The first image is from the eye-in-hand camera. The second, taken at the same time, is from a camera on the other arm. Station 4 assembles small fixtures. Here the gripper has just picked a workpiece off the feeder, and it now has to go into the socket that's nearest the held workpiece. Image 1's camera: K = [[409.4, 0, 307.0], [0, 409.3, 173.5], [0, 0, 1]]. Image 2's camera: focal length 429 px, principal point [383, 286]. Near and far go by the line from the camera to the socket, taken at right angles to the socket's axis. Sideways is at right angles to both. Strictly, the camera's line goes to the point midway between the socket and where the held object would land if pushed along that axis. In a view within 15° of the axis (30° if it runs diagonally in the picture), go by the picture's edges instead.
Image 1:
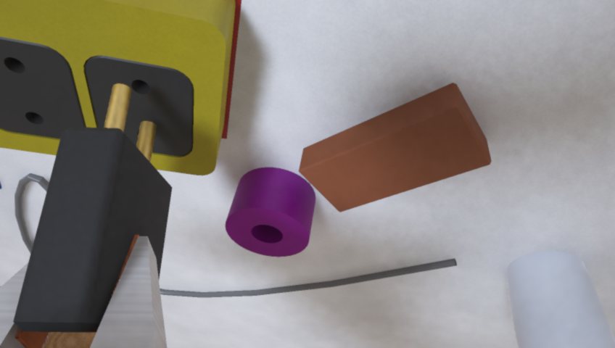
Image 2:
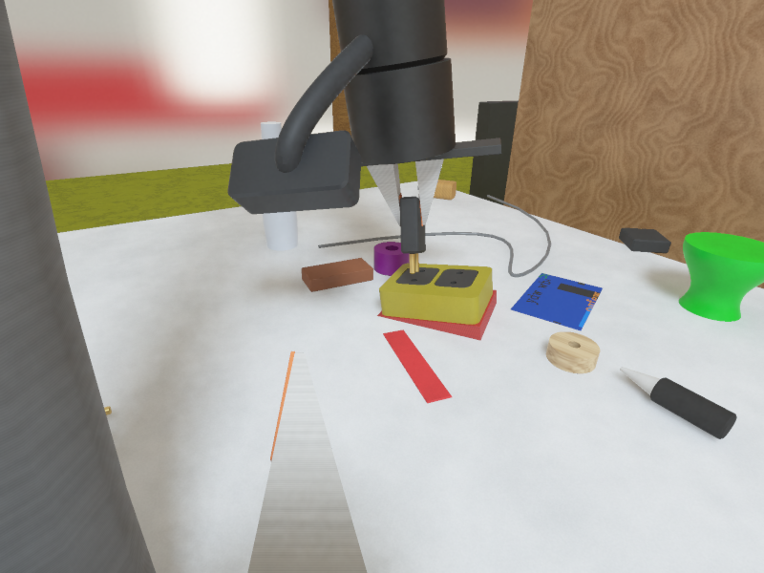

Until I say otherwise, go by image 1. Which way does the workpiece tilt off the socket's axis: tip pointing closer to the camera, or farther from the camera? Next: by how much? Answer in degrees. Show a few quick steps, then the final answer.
If it were straight, the workpiece would be seen about 45° from end-on
It's seen about 62° from end-on
Its tail end leans 62 - 45 = 17° farther from the camera, so its tip points closer to the camera
Answer: Closer, 17 degrees
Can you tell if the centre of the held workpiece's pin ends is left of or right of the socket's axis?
Left
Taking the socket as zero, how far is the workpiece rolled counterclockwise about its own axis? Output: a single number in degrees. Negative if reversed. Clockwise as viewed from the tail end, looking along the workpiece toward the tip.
12
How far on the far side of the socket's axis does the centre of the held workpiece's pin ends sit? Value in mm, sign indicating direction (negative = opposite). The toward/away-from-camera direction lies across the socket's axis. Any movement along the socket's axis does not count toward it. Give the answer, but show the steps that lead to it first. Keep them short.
Image 1: tip at [136, 106], socket at [143, 112]
Image 2: tip at [414, 272], socket at [418, 275]
Let g be the gap along the axis, d the offset away from image 1's camera, and s the offset to the right in image 1
s ≈ -2.2 mm
In image 1 it looks -0.9 mm out along the axis: 0.72 g + 0.7 d + 0.01 s = -0.9
In image 2 it looks -2.5 mm across the axis (right is positive): 0.65 d - 0.76 s = -2.5
Solving: g = 5.0 mm, d = -6.4 mm
Answer: -6.4
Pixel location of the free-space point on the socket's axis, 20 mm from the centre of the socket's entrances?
[123, 163]
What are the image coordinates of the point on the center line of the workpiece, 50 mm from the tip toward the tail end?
[100, 297]
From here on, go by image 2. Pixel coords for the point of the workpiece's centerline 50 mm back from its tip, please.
[412, 208]
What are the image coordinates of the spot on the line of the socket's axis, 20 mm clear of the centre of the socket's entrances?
[415, 252]
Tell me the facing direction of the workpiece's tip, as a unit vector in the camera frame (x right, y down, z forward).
[0.03, 1.00, 0.09]
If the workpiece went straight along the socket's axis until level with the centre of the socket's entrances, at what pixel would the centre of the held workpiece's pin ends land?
[415, 278]
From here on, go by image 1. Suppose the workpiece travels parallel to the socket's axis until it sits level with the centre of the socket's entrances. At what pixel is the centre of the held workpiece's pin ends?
[141, 94]
